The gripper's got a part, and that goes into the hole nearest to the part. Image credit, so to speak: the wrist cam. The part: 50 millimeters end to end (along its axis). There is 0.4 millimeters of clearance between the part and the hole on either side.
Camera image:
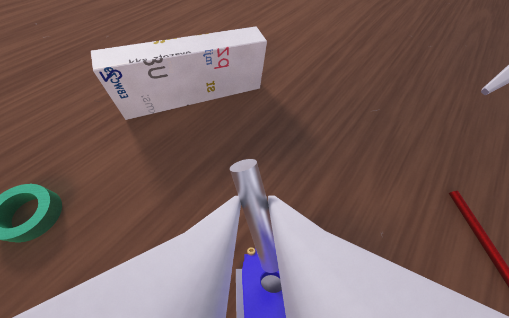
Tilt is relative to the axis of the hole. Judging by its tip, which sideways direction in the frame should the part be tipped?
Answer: Left
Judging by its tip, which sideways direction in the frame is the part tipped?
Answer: Right
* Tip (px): (272, 262)
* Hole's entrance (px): (272, 280)
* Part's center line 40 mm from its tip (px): (250, 188)
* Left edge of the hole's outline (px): (260, 278)
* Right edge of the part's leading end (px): (283, 262)
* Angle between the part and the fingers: 78°
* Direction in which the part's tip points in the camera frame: [0.25, 0.90, 0.36]
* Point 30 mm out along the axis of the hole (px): (278, 230)
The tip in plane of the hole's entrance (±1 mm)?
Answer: No
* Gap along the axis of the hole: 11 mm
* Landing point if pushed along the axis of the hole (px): (270, 279)
